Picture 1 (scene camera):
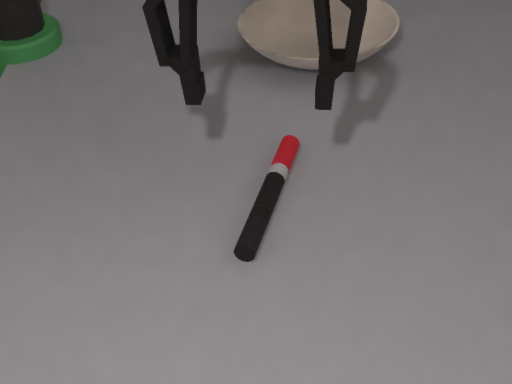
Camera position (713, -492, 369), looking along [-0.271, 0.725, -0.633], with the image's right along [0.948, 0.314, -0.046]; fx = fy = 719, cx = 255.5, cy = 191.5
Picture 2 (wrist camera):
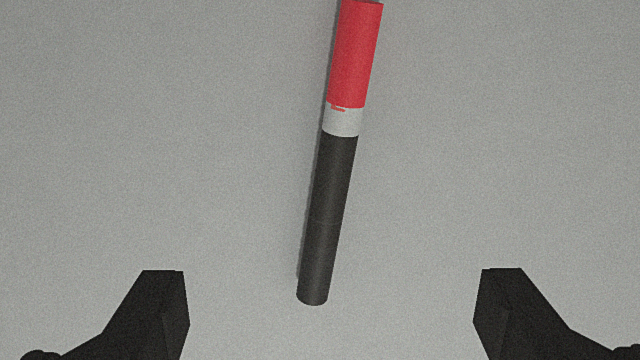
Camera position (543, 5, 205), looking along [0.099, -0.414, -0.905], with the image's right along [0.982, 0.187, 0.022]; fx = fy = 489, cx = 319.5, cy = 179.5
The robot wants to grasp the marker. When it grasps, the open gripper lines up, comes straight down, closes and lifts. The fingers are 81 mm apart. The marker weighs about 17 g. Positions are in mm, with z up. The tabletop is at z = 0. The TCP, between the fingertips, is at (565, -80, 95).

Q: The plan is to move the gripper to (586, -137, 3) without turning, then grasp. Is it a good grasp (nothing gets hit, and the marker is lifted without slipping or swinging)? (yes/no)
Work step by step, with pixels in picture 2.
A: Open fingertips: (262, 274) and (423, 273)
Their height above the table: 3 mm
Way in: clear.
The fingers overlap it by 13 mm from their tips.
Width at the pads: 15 mm
Once gripped, the pads press on it head-on.
Weight: about 17 g
Center of mass: (334, 167), 63 mm horizontally from the middle of where it's gripped
The pads can hold that.
Answer: yes

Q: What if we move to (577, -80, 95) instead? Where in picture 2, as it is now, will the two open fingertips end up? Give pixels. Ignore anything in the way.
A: (228, 303) and (514, 301)

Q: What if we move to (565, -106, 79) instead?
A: (191, 330) and (437, 327)

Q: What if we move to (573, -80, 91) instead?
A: (217, 293) and (498, 291)

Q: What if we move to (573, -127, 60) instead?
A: (217, 339) and (428, 337)

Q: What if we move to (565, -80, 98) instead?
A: (184, 305) and (480, 302)

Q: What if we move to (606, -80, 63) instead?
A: (326, 255) and (559, 253)
